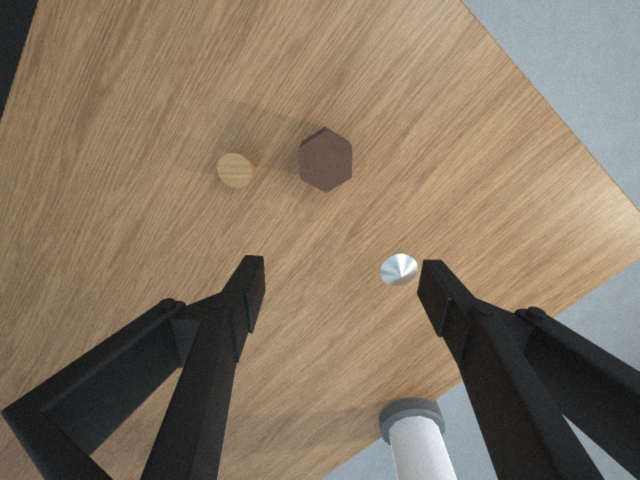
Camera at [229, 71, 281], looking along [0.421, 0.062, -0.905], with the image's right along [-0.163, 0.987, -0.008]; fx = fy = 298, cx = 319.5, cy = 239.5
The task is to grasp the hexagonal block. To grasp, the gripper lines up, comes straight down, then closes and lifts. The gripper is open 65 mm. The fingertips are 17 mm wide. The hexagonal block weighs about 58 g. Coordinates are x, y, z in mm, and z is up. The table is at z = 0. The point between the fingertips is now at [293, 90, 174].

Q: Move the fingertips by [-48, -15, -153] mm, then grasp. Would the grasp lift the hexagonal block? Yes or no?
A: No

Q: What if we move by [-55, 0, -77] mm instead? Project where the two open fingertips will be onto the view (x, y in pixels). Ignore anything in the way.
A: [296, 122] and [409, 124]

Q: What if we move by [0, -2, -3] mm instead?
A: [260, 269] and [412, 272]

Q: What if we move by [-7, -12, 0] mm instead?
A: [235, 254] and [395, 258]

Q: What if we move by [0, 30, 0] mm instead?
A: [336, 283] and [488, 287]

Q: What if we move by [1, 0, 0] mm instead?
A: [264, 274] and [419, 277]

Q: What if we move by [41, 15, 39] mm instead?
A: [278, 431] and [458, 435]

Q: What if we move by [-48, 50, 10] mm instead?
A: [422, 188] and [617, 192]

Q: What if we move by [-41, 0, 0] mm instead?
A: [274, 177] and [454, 182]
